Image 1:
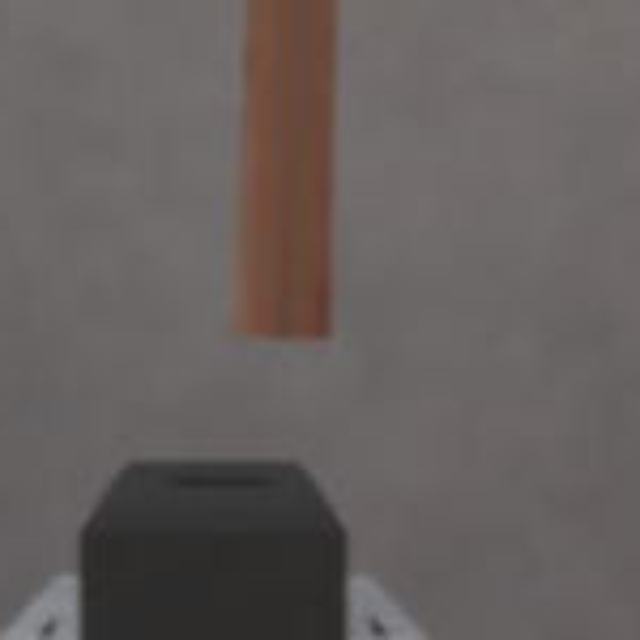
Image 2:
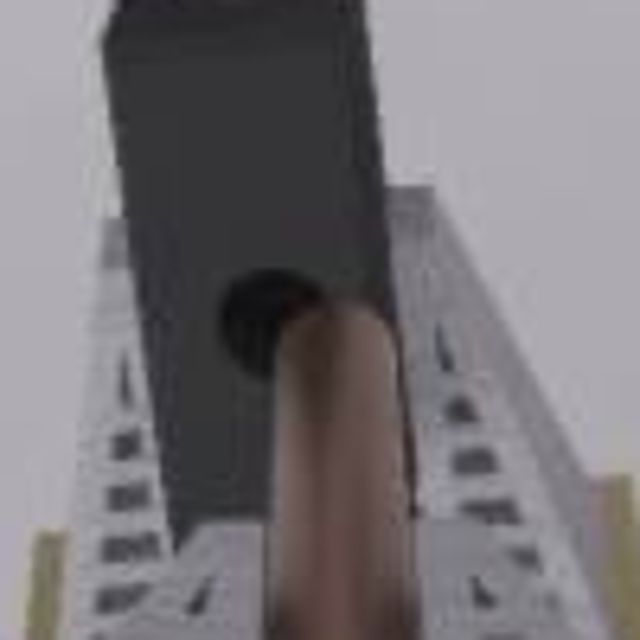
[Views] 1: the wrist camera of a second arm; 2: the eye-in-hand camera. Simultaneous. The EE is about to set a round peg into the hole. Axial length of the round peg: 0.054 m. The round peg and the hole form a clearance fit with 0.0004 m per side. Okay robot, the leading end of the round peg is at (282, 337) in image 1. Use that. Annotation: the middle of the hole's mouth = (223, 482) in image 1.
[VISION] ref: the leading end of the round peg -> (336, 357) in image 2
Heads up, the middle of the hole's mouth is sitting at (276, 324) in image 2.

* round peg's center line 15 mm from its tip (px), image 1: (287, 161)
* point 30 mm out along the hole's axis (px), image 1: (223, 120)
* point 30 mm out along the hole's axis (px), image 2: (252, 527)
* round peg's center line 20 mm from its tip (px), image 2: (338, 501)
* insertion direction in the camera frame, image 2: [0.01, -0.21, 0.98]
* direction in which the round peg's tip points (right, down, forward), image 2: [-0.03, -0.22, 0.98]
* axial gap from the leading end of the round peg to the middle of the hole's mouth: 11.8 mm
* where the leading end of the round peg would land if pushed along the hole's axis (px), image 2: (340, 288)
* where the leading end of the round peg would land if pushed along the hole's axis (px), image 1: (283, 479)
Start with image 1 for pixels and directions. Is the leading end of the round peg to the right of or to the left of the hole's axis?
right
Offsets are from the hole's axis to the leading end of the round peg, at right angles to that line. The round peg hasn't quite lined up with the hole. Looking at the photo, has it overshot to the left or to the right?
It has overshot to the right.
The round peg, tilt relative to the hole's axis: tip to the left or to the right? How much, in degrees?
2° left
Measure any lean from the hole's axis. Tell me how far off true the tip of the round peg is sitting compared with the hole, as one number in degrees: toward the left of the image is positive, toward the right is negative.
2°
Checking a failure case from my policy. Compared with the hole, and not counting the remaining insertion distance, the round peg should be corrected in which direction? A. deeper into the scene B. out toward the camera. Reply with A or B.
B
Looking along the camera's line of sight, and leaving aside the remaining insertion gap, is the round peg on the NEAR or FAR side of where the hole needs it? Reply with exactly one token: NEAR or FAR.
FAR
